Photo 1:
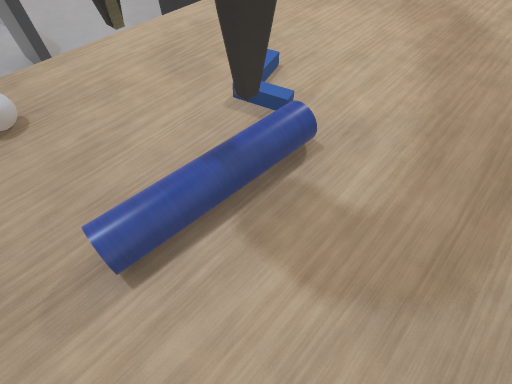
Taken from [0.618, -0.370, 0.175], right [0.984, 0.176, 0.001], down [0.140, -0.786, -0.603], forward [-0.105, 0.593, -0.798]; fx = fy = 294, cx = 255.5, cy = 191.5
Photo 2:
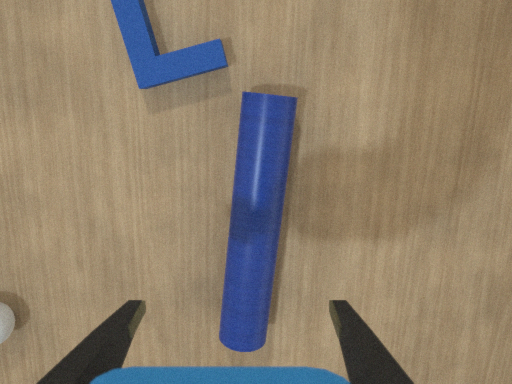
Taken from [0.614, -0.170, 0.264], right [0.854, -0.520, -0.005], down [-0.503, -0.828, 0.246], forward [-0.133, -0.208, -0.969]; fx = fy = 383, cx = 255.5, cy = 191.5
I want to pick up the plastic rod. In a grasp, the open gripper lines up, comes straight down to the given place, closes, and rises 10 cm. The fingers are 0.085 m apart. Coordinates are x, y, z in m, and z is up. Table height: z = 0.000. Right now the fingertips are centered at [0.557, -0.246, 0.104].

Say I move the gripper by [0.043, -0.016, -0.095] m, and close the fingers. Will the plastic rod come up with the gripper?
No.

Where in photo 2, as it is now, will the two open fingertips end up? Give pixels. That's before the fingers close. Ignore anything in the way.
[247, 221] and [369, 221]

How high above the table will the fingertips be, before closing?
0.009 m

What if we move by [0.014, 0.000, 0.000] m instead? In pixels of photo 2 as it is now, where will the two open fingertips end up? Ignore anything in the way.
[171, 291] and [356, 290]

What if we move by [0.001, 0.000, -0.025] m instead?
[161, 278] and [322, 278]

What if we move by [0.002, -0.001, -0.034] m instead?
[167, 272] and [322, 272]

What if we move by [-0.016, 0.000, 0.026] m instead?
[94, 358] and [304, 358]
